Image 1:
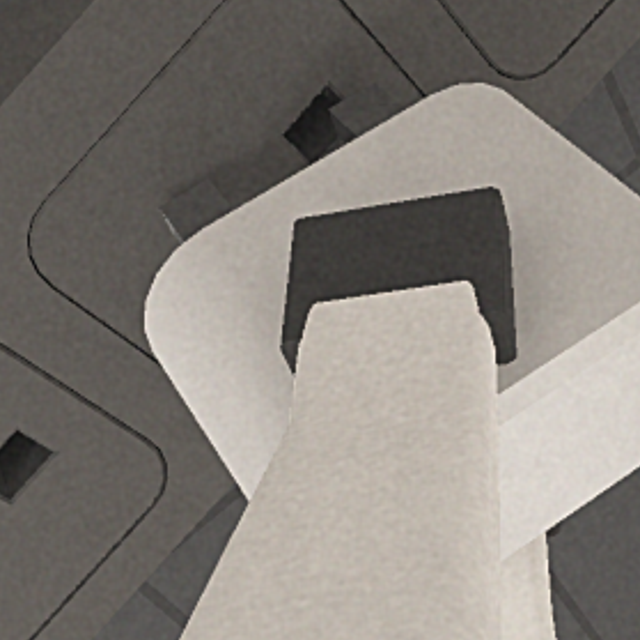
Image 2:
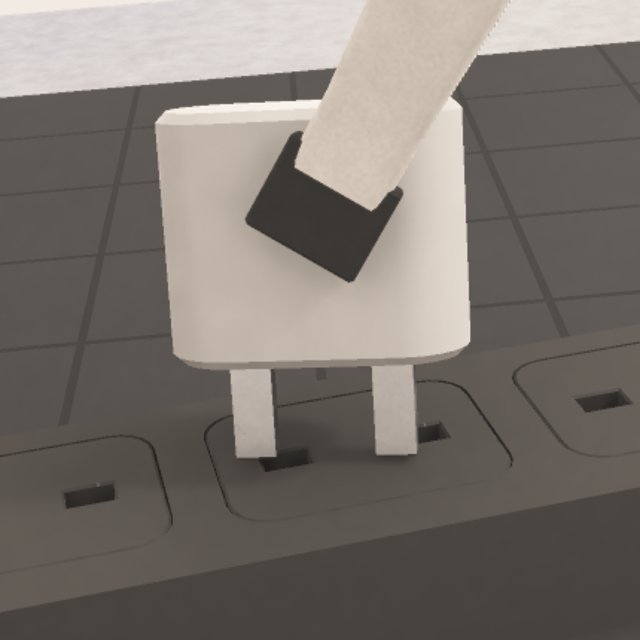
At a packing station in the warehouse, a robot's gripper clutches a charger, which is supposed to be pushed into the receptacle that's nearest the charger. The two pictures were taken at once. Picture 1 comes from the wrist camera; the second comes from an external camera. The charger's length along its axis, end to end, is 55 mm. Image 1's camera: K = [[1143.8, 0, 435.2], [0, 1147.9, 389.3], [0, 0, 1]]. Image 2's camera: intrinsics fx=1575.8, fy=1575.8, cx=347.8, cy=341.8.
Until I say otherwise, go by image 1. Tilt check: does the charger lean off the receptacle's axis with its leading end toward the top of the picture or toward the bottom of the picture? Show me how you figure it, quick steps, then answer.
Leading end at (272,155)
50 mm back along its center line: (524,427)
If it were straight, that would be at (491,337)
The difference has a component of 108.7 px toward the bottom of the picture
At about 10.49 px/mm, that's 108.7 / 10.49 = 10.4 mm
Its back end leans asin(10.4 / 50) = 12° that way, so its leading end points toward the top of the picture
Final answer: up
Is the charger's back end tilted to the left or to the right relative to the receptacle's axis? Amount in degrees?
right, 5 deg
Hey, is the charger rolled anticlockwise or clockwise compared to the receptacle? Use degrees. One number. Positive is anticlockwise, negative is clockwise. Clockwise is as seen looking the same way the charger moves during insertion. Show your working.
Across its leading end, its midline runs from (163,218) to (377,94)
Matched to the receptacle, that would run from (186,244) to (360,64)
So it's rolled about 19° clockwise
Final answer: -19
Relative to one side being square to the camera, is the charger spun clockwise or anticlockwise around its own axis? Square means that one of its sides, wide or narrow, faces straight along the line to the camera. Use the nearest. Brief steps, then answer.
Across its leading end, its midline runs from (163,218) to (377,94)
Square to the camera, that would run from (182,240) to (364,68)
So it's rolled about 16° clockwise
Final answer: clockwise
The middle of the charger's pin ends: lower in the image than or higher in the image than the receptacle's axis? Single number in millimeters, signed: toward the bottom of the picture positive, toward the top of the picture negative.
-4.9
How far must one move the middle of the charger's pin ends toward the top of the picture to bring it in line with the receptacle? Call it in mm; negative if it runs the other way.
-4.9
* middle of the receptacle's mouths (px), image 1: (257,197)
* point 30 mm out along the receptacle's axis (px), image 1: (364,298)
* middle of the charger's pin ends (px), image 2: (327,455)
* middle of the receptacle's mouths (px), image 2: (353,445)
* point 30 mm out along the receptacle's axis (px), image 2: (339,272)
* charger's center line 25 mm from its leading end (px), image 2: (318,298)
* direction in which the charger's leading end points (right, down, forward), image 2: [0.05, 0.97, 0.22]
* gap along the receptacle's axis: 0.5 mm
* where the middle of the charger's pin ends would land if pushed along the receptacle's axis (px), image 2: (328,458)
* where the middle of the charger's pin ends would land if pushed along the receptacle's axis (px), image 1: (271,153)
